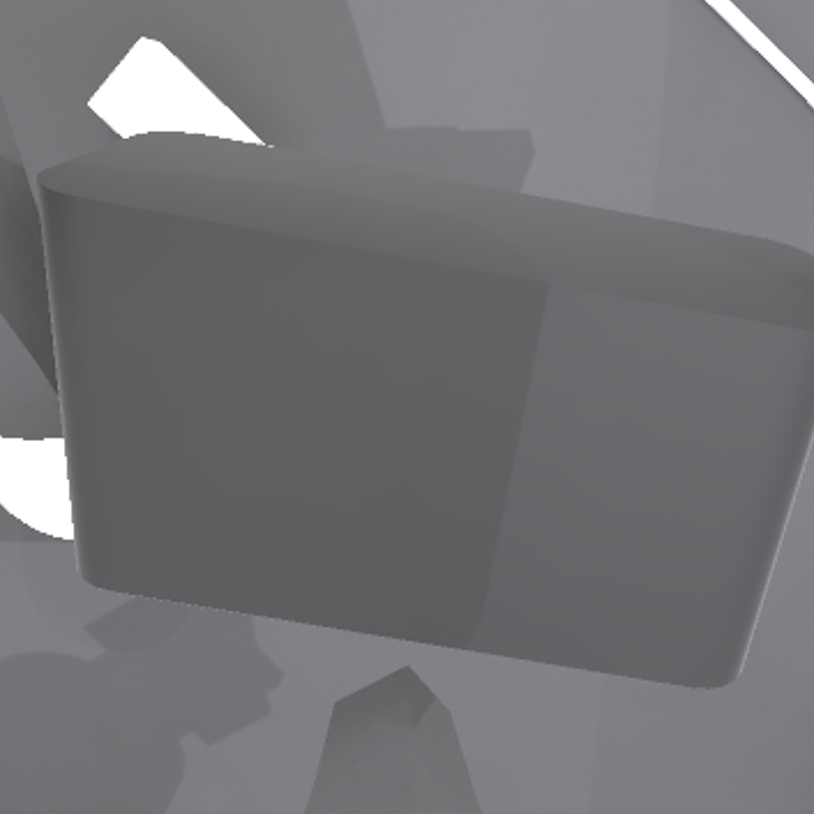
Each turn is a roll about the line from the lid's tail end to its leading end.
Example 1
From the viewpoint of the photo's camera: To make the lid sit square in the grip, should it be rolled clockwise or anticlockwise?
anticlockwise
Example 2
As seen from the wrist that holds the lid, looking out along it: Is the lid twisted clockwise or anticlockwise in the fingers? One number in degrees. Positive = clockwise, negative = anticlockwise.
+6
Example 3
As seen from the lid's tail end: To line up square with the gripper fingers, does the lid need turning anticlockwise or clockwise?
anticlockwise
